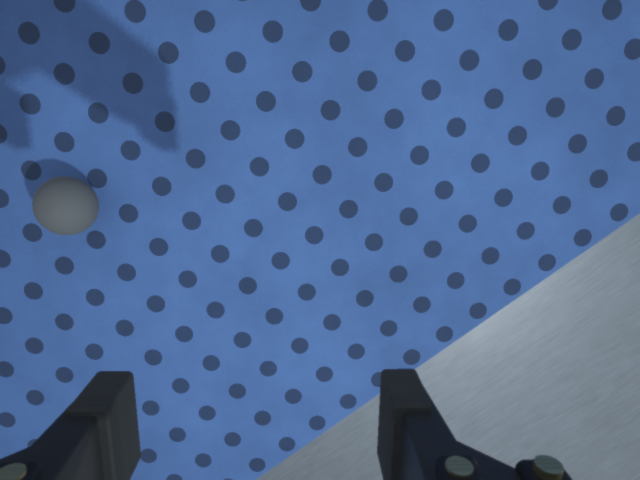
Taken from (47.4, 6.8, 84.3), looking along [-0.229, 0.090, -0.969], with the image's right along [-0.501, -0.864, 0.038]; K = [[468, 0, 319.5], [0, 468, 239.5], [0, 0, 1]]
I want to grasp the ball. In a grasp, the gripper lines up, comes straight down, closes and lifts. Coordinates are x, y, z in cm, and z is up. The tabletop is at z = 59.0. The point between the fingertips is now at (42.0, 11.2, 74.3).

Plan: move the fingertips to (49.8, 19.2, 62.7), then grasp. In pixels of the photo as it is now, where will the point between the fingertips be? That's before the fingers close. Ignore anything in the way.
(42, 215)

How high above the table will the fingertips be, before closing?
3.7 cm

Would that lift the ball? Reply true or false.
false

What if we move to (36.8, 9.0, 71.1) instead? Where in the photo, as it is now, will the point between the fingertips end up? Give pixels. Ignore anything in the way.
(408, 444)

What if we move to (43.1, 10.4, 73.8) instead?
(264, 354)

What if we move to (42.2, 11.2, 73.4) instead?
(258, 387)

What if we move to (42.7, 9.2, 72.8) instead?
(313, 327)

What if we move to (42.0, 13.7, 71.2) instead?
(200, 390)

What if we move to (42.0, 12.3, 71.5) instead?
(237, 373)

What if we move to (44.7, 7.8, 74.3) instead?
(323, 254)
